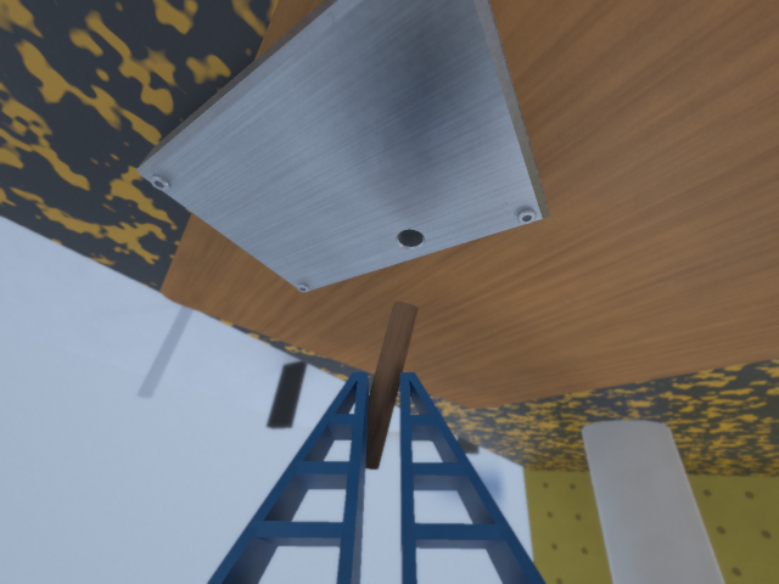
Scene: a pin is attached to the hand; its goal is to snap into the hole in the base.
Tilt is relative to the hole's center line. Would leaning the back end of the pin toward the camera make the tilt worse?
No

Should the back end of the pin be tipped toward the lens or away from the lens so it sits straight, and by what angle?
Toward the lens, 19.5°

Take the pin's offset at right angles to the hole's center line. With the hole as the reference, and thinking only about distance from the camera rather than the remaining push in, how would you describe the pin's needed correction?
Closer to the camera

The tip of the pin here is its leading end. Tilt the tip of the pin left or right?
Left

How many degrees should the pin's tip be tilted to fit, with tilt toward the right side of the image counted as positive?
-9.9°

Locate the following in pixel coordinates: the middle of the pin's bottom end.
(406, 305)

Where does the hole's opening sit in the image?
(410, 239)

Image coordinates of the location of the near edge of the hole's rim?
(411, 231)

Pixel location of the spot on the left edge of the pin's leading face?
(393, 302)

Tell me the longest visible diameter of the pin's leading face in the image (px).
25

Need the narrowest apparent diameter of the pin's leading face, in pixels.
5

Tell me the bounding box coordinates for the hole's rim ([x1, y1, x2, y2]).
[397, 231, 423, 248]

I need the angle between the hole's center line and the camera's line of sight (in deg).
47.6

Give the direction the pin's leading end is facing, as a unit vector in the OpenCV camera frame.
[0.26, -0.94, 0.22]

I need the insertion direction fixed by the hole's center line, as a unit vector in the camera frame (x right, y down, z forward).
[0.09, -0.83, 0.55]

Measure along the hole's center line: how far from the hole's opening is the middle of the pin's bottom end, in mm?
22.0 mm

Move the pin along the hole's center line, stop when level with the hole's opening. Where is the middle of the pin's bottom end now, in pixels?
(410, 248)
